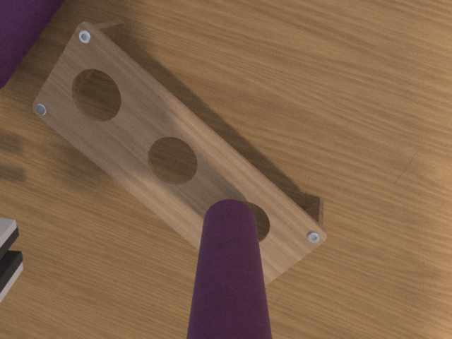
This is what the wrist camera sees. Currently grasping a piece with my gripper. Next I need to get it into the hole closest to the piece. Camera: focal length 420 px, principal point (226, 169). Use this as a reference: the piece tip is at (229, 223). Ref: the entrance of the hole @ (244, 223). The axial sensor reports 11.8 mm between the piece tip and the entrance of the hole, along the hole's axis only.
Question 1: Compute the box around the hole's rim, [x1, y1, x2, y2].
[219, 201, 269, 244]
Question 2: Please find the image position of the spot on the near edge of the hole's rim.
(252, 203)
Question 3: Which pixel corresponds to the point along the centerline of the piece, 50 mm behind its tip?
(229, 284)
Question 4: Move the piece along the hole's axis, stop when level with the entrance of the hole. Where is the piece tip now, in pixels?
(235, 210)
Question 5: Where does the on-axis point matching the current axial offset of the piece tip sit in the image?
(239, 236)
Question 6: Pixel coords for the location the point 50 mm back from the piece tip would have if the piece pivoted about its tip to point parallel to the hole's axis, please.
(198, 297)
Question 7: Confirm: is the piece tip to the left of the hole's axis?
Yes
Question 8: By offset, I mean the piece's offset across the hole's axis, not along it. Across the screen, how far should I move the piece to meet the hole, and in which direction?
6.6 mm to the right
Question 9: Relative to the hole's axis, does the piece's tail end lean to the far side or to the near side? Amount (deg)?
Near side, 11°
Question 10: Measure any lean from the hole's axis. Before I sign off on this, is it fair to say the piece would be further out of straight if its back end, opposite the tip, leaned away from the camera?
No
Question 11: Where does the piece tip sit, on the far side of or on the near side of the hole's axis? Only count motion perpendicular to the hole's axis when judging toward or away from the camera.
Near side
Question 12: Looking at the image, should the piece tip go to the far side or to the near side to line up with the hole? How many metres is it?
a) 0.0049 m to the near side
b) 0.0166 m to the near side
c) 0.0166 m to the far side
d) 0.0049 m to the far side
d
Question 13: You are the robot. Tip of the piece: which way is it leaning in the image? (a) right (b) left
b
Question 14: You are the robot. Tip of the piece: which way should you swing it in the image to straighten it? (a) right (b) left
a
